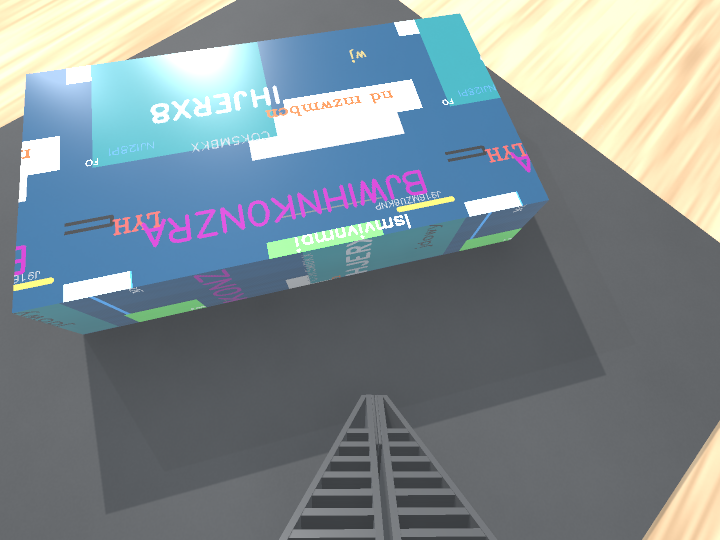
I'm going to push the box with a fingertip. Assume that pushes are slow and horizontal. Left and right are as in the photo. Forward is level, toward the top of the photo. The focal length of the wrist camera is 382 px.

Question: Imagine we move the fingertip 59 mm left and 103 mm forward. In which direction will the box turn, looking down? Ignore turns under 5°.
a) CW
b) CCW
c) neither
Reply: a

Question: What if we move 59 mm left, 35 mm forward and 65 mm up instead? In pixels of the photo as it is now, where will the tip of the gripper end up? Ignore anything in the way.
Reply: (101, 225)

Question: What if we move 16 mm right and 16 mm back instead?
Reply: (424, 464)
